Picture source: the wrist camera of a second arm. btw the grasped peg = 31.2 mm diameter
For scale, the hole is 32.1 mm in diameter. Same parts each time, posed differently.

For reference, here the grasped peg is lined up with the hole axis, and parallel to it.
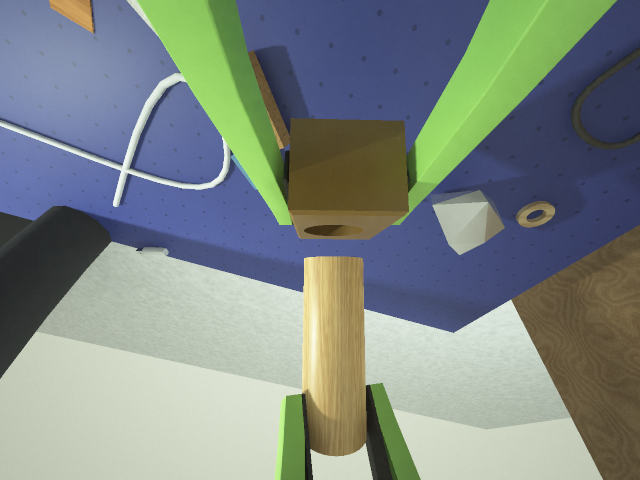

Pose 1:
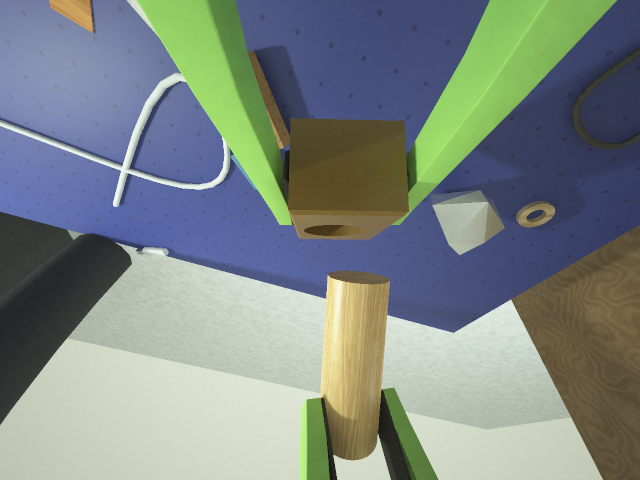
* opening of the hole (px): (333,231)

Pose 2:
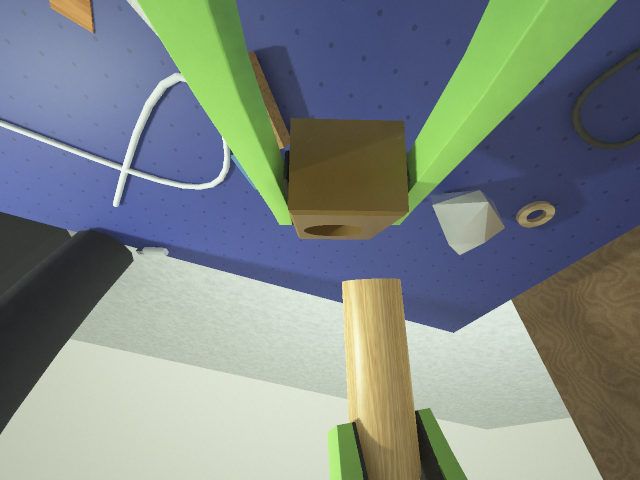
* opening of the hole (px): (333,231)

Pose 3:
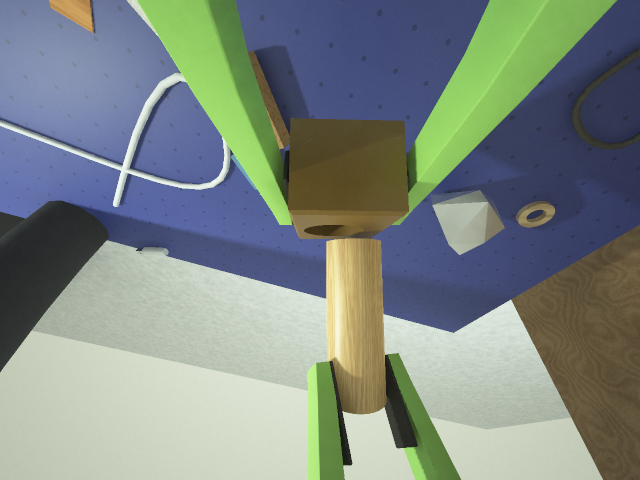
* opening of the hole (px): (333,231)

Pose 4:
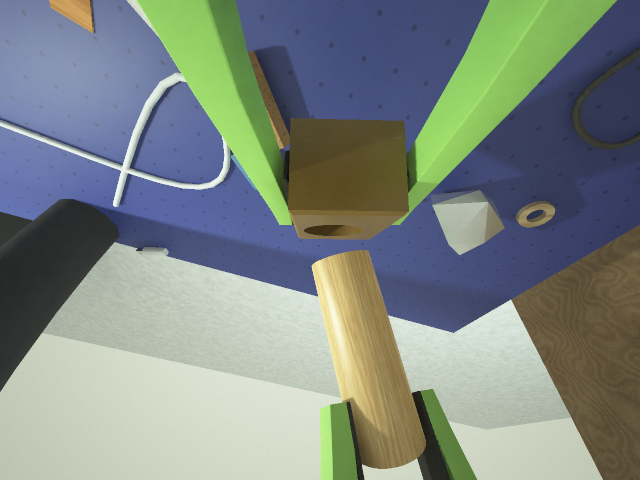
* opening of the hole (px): (333,231)

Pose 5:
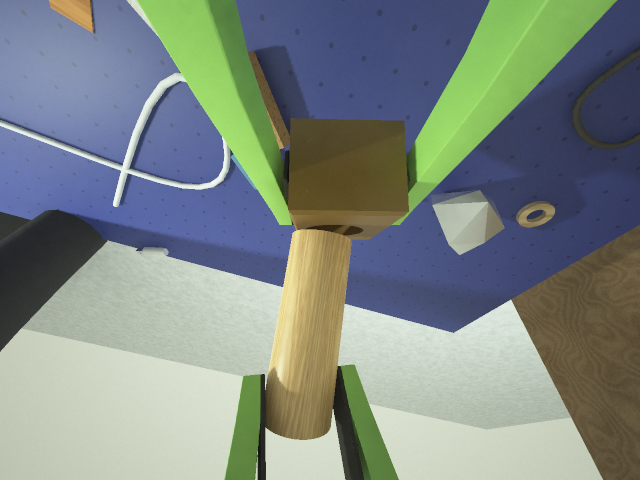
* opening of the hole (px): (333,231)

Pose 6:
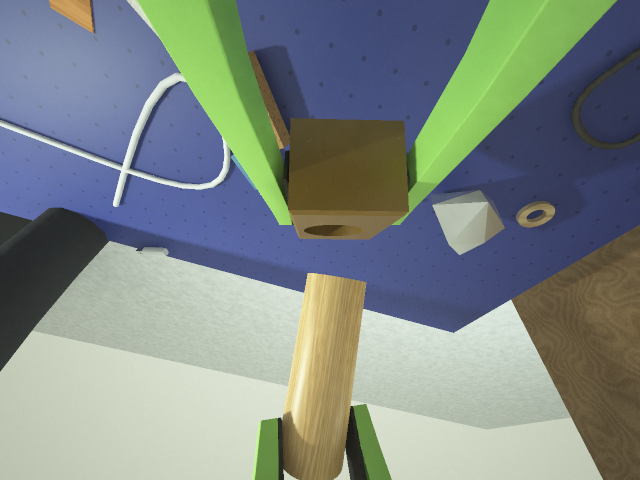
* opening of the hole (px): (333,231)

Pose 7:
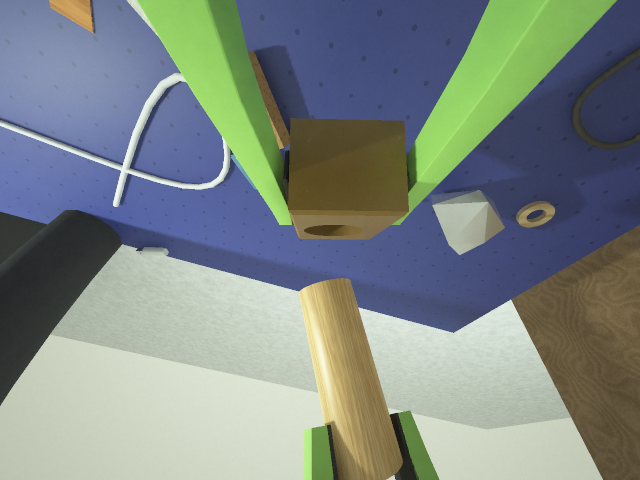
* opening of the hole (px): (333,231)
